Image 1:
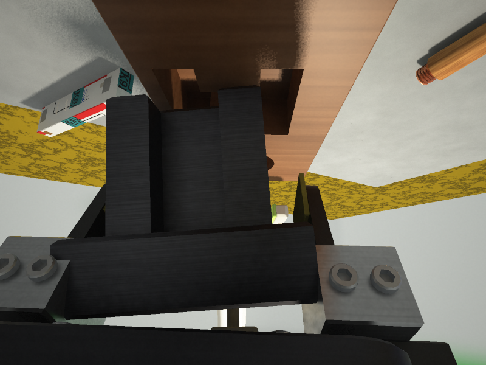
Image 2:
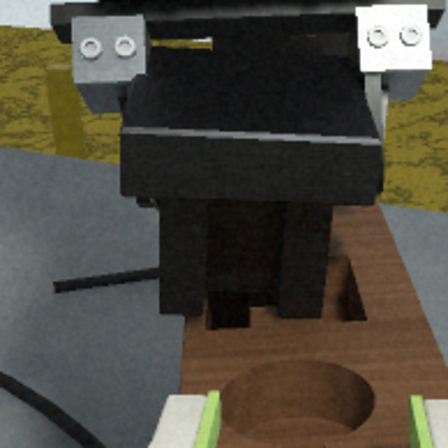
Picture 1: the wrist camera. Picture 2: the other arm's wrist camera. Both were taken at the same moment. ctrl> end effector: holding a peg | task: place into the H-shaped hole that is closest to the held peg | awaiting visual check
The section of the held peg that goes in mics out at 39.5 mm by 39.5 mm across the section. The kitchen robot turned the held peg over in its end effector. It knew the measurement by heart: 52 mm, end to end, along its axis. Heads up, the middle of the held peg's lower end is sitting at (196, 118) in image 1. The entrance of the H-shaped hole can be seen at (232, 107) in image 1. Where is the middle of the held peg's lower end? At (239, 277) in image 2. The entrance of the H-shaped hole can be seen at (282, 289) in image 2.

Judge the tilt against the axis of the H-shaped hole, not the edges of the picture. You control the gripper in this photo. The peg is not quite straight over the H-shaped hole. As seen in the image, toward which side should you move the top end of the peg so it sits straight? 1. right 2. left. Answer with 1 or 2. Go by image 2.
2
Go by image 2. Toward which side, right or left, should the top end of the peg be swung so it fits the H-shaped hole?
left
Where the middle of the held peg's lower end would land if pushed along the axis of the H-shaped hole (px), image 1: (197, 106)
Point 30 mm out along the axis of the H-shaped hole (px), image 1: (228, 198)
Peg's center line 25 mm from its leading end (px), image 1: (200, 195)
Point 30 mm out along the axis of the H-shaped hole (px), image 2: (278, 182)
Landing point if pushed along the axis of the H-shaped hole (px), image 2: (240, 291)
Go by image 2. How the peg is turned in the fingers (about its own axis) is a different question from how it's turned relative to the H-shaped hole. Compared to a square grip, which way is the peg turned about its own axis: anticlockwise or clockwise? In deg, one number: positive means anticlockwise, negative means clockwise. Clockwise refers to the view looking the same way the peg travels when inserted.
0
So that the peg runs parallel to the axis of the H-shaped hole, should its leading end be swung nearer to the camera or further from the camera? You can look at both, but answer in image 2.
Nearer
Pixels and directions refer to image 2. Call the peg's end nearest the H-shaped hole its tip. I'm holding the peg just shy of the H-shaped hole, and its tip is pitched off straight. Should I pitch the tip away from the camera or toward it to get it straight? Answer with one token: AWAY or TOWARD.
TOWARD
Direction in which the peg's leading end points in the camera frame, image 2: [-0.08, 0.86, 0.50]
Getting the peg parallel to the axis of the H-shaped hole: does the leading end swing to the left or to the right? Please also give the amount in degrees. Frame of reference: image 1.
7 degrees right
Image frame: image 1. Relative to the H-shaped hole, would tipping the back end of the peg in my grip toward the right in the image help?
No
